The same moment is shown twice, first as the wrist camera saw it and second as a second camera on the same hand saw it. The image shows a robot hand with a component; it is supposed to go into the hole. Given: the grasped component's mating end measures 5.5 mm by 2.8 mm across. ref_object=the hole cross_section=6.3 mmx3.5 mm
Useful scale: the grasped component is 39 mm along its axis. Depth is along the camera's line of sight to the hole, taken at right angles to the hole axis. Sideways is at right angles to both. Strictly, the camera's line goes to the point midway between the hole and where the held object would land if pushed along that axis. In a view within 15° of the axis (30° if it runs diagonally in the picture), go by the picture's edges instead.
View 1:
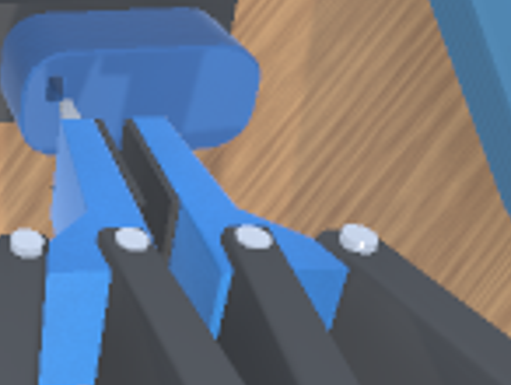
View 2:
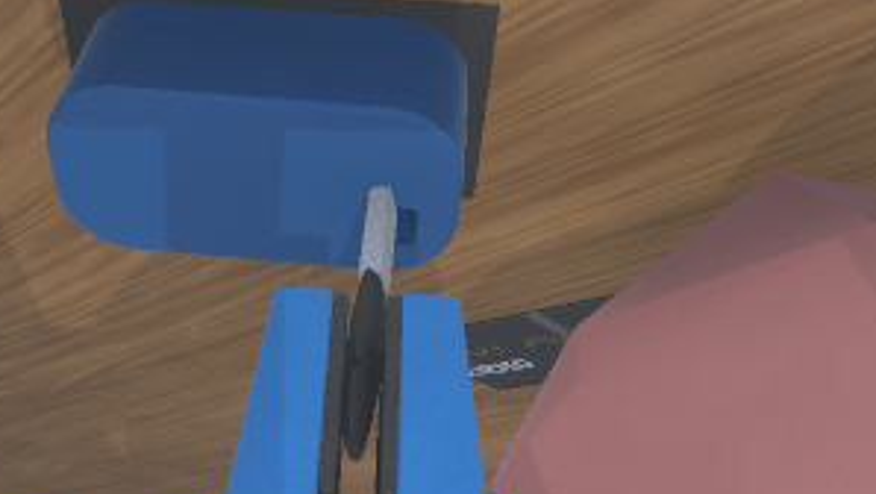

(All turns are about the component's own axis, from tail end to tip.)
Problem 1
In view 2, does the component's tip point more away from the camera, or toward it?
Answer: Away
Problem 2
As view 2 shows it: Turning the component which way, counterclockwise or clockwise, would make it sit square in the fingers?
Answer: Clockwise
